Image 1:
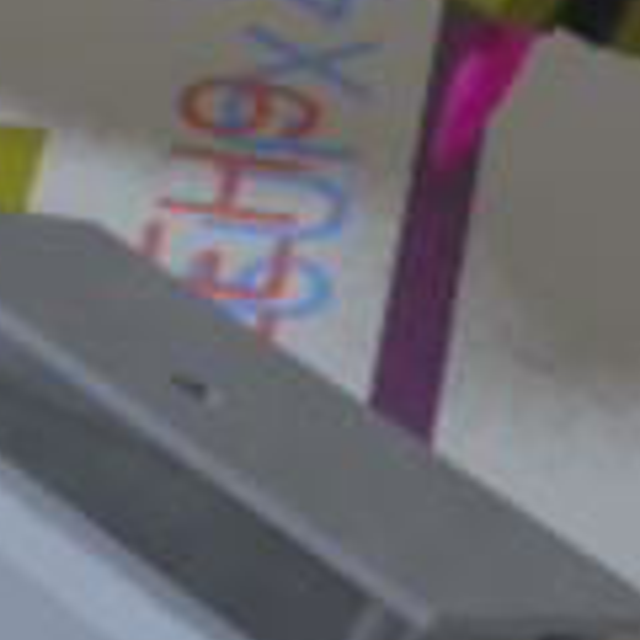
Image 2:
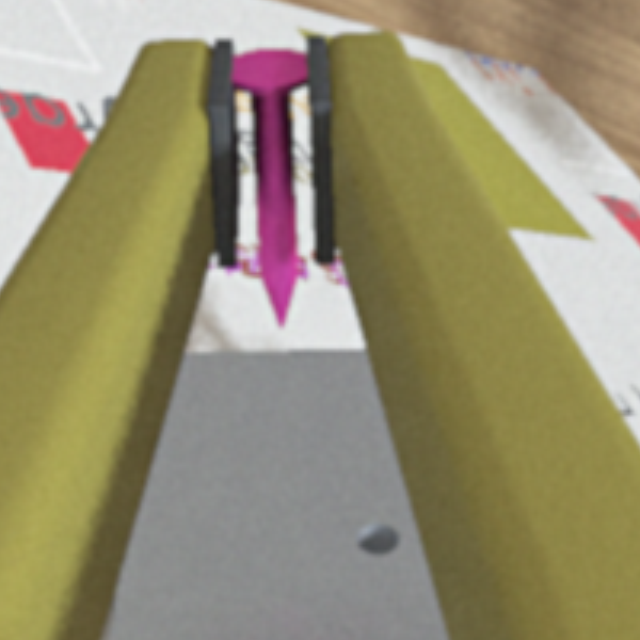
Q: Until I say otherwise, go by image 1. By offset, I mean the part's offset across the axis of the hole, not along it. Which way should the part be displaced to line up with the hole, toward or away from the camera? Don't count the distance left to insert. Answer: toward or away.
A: toward

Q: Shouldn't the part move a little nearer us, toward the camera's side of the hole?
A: Yes

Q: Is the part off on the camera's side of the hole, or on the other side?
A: the other side

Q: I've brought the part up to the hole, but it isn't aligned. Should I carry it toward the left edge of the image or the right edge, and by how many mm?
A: The left edge, 9.0 mm
